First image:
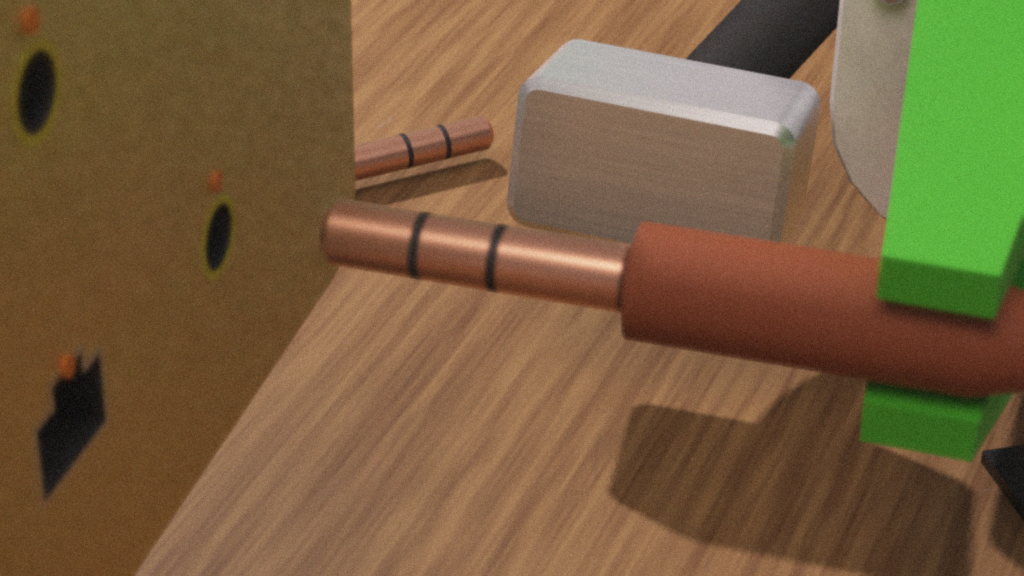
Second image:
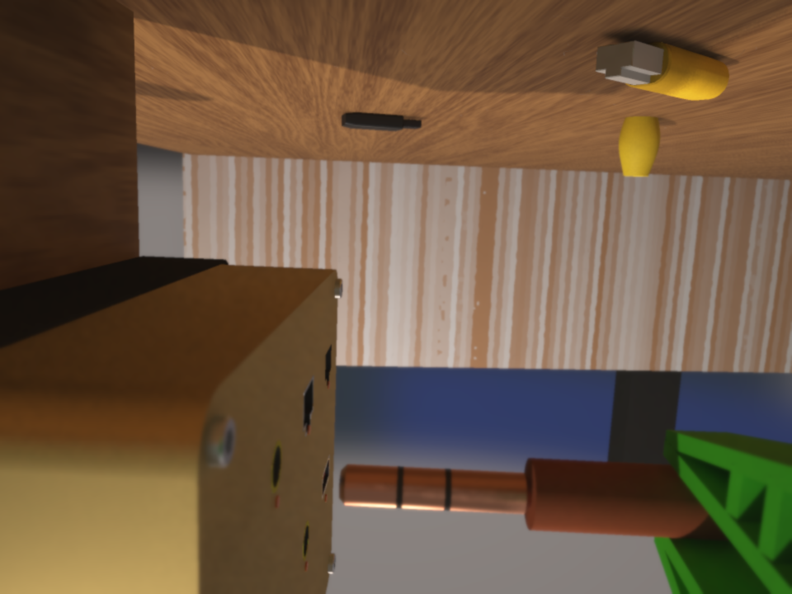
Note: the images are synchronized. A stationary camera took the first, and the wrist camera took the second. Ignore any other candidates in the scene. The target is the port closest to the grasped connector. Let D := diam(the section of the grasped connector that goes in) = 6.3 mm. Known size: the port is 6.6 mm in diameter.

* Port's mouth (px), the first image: (218, 237)
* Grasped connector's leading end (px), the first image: (327, 230)
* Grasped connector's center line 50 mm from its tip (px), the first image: (851, 315)
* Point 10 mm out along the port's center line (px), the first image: (316, 253)
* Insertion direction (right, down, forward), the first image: [-0.96, -0.16, 0.23]
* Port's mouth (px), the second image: (276, 466)
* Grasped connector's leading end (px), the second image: (340, 484)
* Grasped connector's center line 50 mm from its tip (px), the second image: (656, 499)
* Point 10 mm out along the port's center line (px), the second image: (338, 469)
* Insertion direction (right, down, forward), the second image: [-1.00, -0.04, 0.03]
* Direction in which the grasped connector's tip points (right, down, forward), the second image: [-1.00, -0.04, 0.03]
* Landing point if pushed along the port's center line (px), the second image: (274, 480)
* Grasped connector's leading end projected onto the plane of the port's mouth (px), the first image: (223, 213)
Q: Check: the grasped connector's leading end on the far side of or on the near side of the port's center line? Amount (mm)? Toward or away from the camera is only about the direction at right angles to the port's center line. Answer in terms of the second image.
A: Near side, 0.6 mm
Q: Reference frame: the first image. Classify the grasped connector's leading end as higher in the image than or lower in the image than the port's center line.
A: Higher
